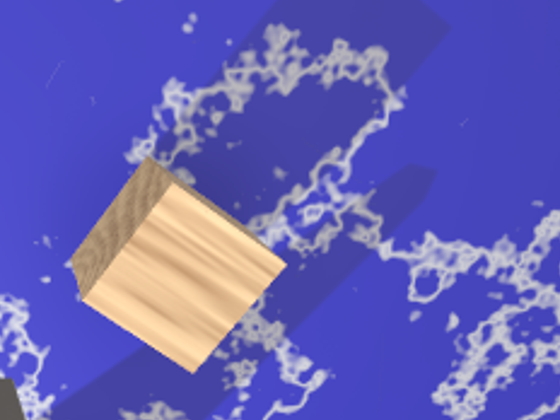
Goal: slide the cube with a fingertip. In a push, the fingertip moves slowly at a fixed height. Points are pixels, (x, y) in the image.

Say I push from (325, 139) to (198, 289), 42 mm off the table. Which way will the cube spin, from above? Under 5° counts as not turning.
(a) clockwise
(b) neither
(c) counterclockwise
a
